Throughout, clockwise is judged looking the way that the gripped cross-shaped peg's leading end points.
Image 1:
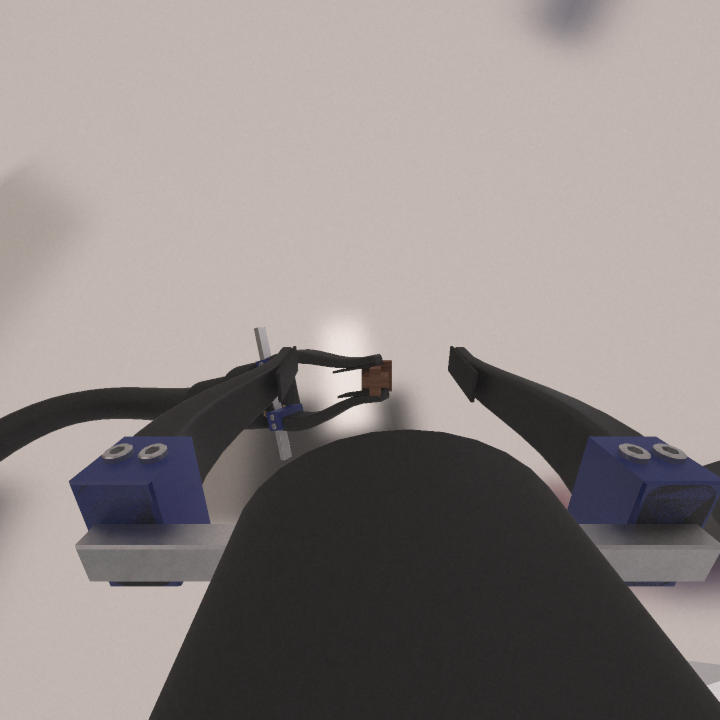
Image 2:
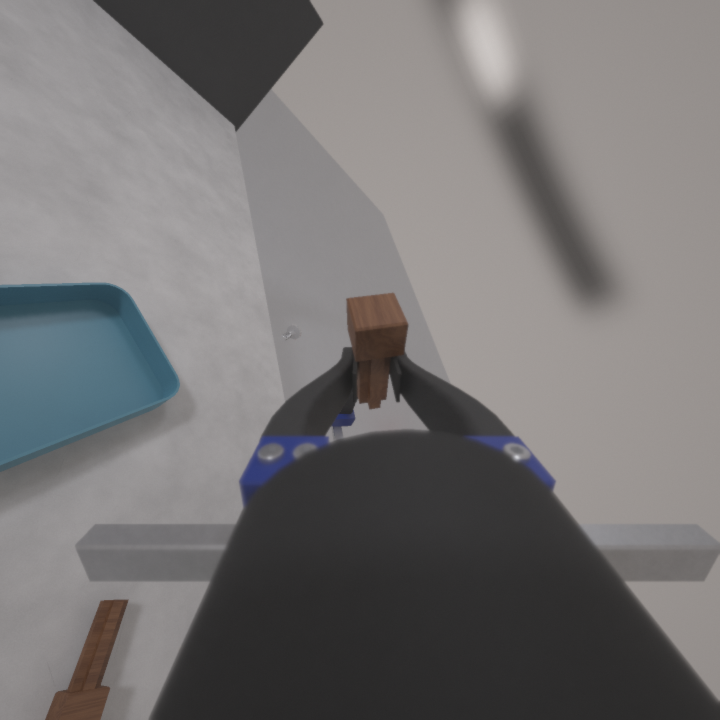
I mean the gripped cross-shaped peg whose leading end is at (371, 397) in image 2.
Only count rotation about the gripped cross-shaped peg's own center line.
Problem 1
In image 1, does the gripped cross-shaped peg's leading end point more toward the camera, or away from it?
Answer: Toward
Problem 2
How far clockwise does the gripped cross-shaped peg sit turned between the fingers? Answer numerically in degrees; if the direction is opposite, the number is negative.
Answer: -11
